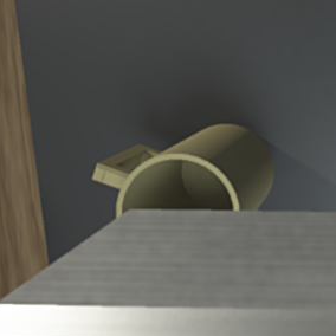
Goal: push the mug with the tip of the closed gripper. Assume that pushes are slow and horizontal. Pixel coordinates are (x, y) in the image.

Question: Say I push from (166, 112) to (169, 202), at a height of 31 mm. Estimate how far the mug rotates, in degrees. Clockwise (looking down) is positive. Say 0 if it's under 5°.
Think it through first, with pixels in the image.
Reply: In the image, it goes mostly down.
The center of mass is at (202, 183).
The push's line passes left of the center of mass.
Pushing down, left of the center of mass, turns it counterclockwise.
Answer: -38
